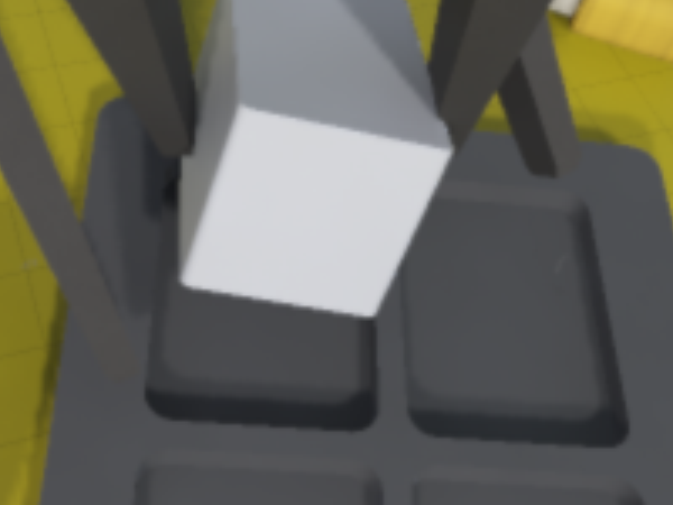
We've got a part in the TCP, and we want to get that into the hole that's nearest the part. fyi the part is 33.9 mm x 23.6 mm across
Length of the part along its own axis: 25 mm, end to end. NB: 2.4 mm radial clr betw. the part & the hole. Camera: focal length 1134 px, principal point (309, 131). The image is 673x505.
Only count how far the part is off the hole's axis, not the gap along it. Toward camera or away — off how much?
6 mm away from the camera.
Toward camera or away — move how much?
6 mm toward the camera.
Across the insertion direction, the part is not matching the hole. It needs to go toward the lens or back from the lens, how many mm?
Toward the lens, 6 mm.
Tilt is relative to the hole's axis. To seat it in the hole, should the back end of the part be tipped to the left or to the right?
left
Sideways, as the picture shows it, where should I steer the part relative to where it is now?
Further right
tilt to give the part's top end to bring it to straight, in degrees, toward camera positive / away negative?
+18°
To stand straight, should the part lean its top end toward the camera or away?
toward
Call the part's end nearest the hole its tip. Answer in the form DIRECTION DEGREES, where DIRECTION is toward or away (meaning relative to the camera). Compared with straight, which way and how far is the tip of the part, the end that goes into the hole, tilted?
toward 18
